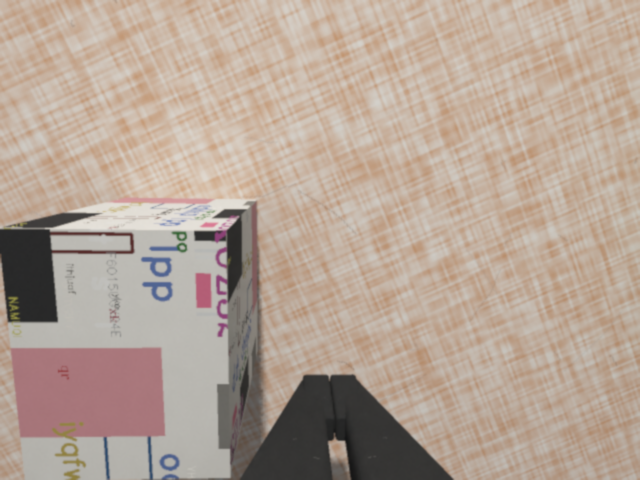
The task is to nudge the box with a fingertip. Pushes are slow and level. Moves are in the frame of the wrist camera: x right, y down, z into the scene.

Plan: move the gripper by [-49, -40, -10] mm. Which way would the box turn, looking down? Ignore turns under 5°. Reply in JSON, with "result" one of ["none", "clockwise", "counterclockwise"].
{"result": "counterclockwise"}

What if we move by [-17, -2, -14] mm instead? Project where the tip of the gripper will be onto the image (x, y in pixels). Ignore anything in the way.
[268, 392]

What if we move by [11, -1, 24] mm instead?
[357, 360]

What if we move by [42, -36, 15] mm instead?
[449, 266]

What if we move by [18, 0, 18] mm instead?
[379, 368]

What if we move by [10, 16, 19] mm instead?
[356, 412]

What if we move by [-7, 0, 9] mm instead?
[309, 376]

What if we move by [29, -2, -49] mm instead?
[474, 450]
